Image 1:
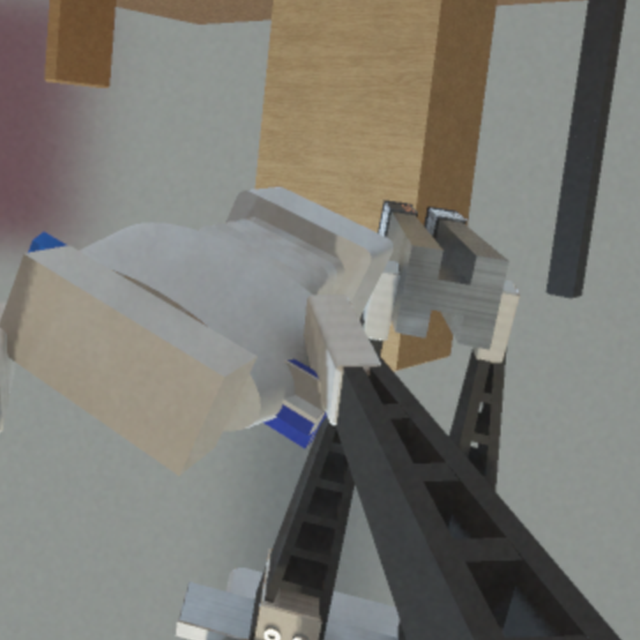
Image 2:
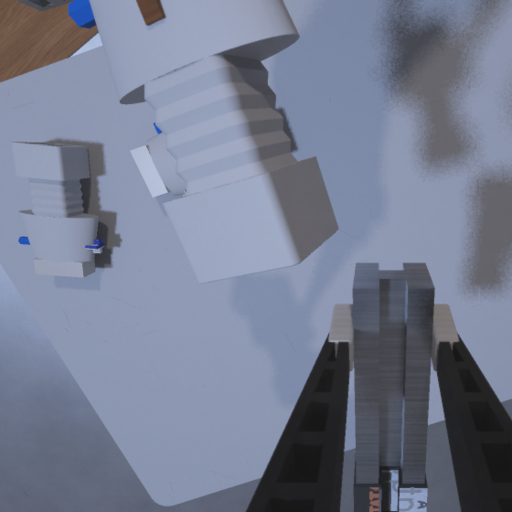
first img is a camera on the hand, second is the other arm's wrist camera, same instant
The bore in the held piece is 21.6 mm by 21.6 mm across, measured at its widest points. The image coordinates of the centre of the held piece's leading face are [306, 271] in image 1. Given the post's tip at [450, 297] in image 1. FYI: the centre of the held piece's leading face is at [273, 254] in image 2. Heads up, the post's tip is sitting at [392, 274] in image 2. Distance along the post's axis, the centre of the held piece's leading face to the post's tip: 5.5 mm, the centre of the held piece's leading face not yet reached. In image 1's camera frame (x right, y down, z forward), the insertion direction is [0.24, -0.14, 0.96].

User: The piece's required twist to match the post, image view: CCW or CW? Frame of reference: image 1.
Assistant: CCW
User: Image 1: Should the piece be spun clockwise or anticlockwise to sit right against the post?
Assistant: anticlockwise
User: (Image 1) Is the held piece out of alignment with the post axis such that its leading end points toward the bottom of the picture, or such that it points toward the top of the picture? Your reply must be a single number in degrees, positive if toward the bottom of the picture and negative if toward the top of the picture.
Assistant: 3
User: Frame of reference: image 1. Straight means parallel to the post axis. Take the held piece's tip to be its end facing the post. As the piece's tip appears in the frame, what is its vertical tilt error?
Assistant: Tip tilted down
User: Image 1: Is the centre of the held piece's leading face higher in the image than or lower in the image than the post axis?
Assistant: Higher
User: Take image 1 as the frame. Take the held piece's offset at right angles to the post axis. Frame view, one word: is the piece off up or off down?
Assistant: up
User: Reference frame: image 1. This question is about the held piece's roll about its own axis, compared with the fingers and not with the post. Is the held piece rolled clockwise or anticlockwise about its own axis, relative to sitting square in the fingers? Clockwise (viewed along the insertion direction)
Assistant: Clockwise
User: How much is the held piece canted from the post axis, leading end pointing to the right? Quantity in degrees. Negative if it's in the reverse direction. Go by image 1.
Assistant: 15
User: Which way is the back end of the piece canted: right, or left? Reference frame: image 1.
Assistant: It's canted left.
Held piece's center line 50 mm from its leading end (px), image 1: [222, 307]
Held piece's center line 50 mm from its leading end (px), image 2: [201, 64]
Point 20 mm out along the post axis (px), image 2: [393, 203]
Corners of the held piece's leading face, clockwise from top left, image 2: [194, 285], [255, 246], [341, 227], [298, 265]
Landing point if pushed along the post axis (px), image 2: [275, 272]
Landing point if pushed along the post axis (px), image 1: [307, 267]
